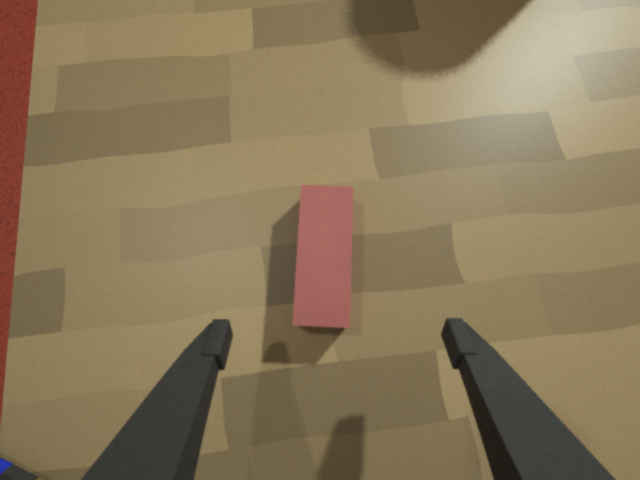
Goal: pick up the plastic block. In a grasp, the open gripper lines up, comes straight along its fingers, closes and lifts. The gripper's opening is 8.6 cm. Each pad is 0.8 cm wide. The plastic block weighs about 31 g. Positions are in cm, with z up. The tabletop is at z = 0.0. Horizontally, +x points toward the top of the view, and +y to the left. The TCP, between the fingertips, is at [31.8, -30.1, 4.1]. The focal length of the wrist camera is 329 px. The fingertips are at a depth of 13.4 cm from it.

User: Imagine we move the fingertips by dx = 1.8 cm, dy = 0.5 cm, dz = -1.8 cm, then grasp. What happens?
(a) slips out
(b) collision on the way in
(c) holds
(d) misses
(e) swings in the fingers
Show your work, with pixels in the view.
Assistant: Open fingertips: [234, 286] and [415, 285]
Their height above the table: 2.2 cm
Way in: clear.
Between the pads: nothing. They close 0.2 cm to the side of it.
Answer: d

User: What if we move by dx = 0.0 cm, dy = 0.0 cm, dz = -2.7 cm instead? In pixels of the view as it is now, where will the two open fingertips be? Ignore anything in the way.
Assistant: [246, 325] and [422, 324]
